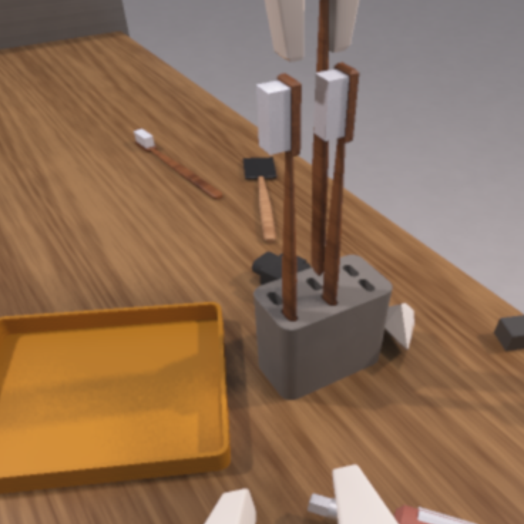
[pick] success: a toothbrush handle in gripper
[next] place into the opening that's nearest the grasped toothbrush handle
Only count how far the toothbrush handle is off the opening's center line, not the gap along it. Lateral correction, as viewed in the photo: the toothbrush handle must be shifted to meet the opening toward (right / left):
Left
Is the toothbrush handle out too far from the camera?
No
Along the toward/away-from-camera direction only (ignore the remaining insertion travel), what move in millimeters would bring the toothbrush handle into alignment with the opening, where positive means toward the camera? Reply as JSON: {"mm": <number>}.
{"mm": -4.5}
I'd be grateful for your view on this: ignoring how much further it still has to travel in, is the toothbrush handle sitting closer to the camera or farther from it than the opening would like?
closer
